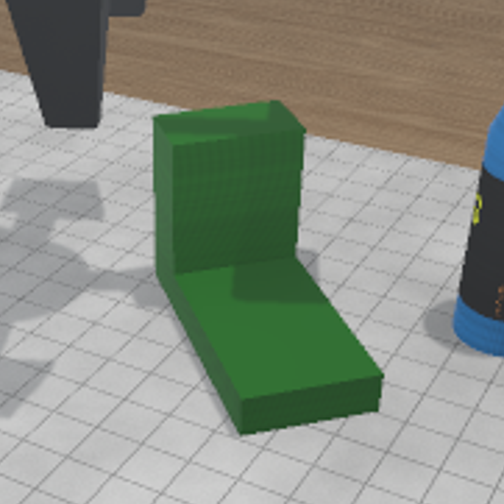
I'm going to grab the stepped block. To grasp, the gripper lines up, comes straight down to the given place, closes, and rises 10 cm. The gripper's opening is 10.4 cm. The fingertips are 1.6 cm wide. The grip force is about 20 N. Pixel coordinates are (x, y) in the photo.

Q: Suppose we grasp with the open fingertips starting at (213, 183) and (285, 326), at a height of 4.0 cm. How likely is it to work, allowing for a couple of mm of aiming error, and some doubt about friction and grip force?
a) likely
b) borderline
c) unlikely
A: c
